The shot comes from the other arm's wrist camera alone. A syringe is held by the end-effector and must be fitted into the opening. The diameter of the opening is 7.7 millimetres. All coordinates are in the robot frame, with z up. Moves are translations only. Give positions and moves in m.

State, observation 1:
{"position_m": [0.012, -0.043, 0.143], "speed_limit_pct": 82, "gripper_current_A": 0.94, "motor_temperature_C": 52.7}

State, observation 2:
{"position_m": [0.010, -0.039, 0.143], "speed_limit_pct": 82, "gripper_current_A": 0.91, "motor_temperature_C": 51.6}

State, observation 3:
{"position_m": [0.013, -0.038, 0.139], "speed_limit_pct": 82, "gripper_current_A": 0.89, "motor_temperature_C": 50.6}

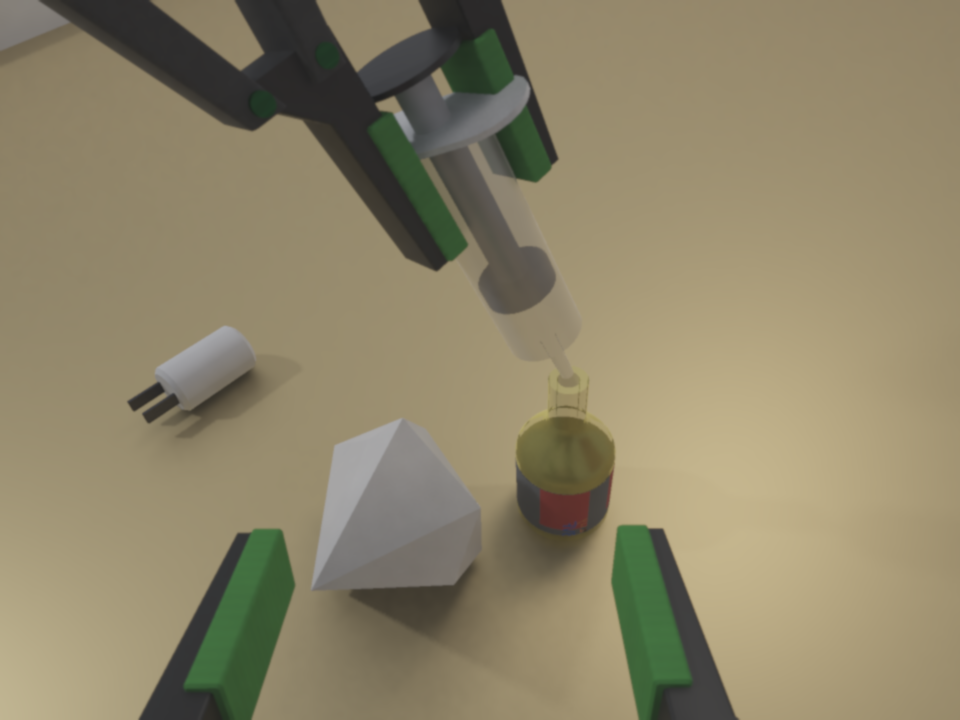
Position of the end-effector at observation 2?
[0.010, -0.039, 0.143]

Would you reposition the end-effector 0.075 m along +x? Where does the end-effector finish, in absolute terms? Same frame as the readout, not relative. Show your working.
Now at [0.013, -0.038, 0.139]
Move by [0.075, 0.000, 0.000]
x: 0.013 + 0.075 = 0.088
y: -0.038 + 0.000 = -0.038
z: 0.139 + 0.000 = 0.139
So: [0.088, -0.038, 0.139]

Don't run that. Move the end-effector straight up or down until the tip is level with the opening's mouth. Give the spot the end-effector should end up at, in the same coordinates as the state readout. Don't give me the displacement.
[0.013, -0.038, 0.132]
